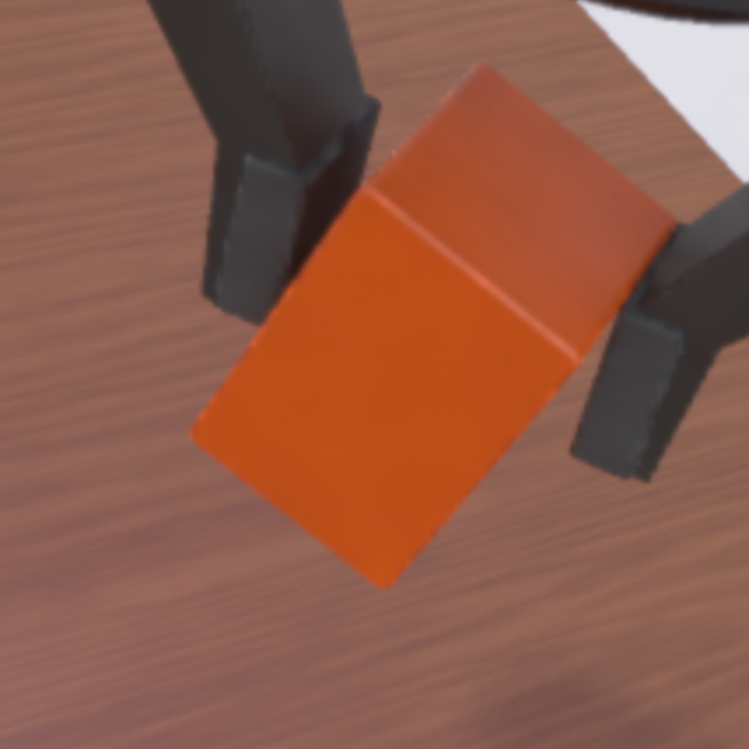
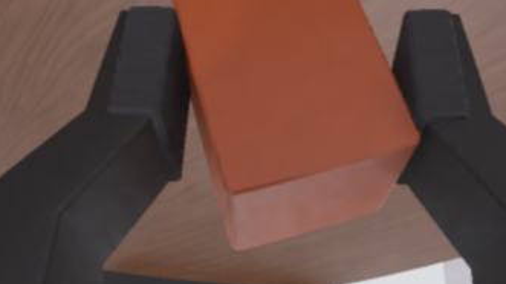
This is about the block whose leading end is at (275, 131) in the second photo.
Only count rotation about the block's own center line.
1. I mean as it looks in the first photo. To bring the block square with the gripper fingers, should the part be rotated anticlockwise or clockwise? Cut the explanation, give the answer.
anticlockwise

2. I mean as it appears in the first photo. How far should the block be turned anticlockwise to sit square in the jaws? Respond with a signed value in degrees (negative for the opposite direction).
+18

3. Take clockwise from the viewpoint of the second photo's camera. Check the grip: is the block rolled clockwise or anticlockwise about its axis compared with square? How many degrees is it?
anticlockwise, 18 degrees
